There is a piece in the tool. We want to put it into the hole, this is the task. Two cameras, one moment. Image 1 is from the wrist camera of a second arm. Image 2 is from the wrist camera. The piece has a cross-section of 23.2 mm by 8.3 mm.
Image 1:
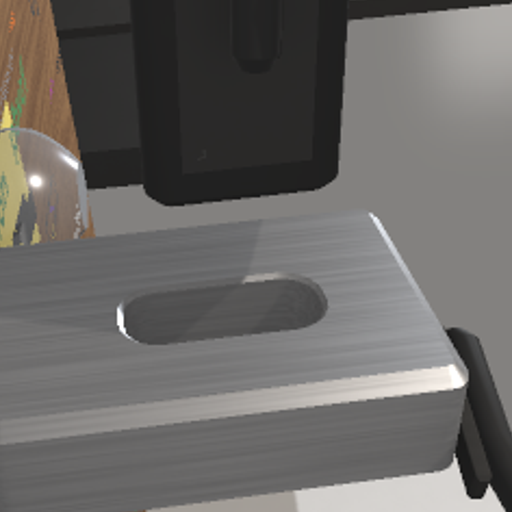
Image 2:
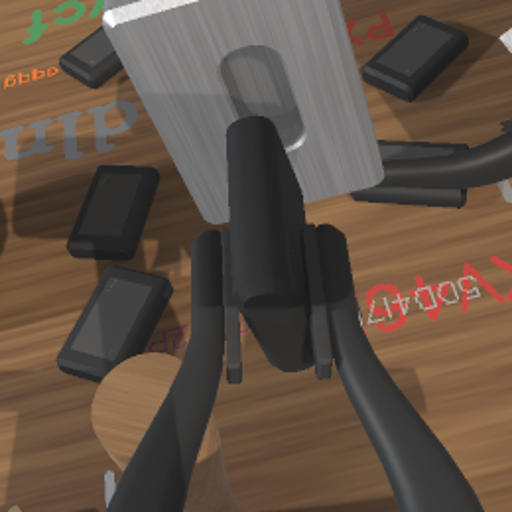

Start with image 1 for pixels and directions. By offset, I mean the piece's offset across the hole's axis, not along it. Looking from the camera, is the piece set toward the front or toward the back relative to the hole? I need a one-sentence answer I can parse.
It is set toward the back.
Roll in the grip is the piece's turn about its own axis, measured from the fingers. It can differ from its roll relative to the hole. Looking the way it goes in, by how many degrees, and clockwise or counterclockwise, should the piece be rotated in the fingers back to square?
It should be rotated 17° clockwise back to square.
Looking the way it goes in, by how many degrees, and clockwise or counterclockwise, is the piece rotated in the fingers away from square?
It's rotated 17° counterclockwise away from square.
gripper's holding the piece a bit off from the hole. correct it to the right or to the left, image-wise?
to the left
